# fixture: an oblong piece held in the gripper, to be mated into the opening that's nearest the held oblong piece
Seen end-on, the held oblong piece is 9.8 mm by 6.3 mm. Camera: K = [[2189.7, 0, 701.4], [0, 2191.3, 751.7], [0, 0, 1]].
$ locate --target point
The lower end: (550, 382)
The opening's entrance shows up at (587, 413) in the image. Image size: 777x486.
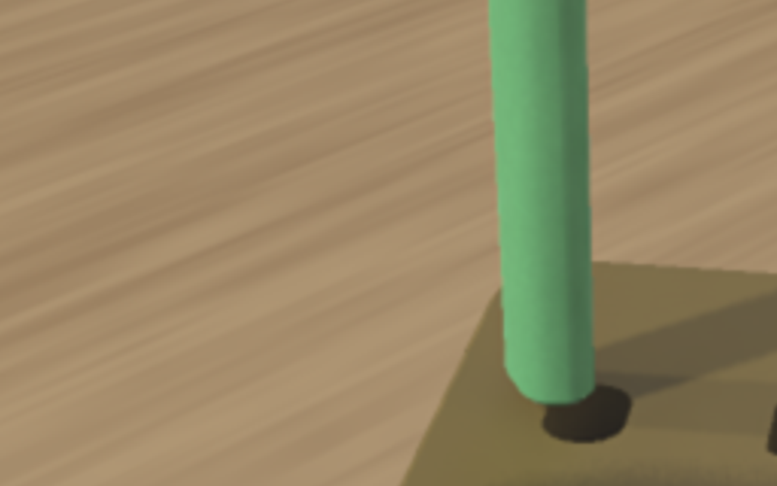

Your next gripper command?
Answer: Turn the oblong piece 30° clockwise, as seen from its upper end. Move the oblong piece 3.0 mm right and 3.4 mm to the near side. Then push it straight in.
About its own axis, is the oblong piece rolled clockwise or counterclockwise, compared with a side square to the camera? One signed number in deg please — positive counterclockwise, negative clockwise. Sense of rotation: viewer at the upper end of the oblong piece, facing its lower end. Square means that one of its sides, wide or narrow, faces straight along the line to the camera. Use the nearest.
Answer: +18
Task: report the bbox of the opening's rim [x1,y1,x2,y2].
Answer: [542, 383, 632, 443]
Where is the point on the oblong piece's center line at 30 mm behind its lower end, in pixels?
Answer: (537, 28)
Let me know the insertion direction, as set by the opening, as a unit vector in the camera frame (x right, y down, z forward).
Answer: [-0.01, 0.80, 0.60]
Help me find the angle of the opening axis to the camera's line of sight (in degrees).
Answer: 62°
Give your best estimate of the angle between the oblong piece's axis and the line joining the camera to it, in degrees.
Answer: 62°
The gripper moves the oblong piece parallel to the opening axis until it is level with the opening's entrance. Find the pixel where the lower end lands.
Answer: (550, 394)
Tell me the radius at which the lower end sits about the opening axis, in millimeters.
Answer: 4.6 mm
